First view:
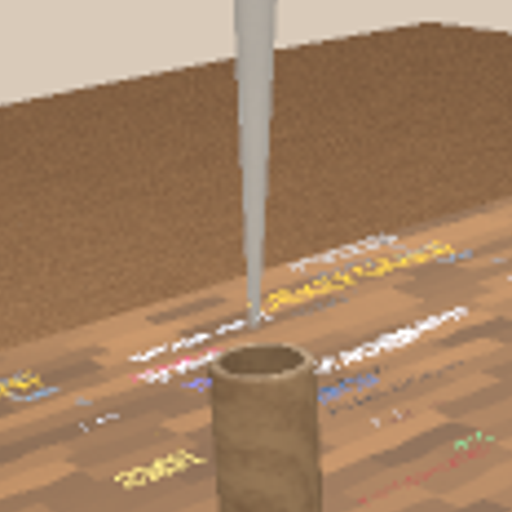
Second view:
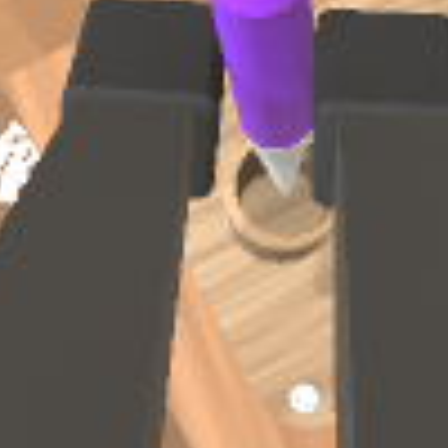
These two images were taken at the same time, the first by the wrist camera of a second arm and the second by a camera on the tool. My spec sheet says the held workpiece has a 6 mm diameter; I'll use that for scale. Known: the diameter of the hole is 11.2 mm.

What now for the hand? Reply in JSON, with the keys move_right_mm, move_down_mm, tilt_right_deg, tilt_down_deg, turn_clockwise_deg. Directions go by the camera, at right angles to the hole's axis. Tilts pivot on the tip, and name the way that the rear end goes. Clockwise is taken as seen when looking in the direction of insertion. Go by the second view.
{"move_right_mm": 0.0, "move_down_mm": -0.7, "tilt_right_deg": 2, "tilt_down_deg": 3, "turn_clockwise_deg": 0}
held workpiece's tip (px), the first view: (254, 325)
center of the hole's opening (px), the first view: (261, 360)
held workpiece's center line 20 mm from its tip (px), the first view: (254, 172)
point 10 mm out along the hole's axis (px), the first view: (257, 286)
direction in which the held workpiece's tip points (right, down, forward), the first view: [-0.01, 0.94, 0.34]
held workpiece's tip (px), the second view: (286, 189)
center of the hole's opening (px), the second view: (286, 186)
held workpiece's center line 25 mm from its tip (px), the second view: (282, 156)
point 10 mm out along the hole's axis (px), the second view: (287, 180)
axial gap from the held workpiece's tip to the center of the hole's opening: 5 mm
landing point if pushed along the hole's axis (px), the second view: (286, 192)
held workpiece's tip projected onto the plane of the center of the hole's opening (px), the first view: (256, 360)
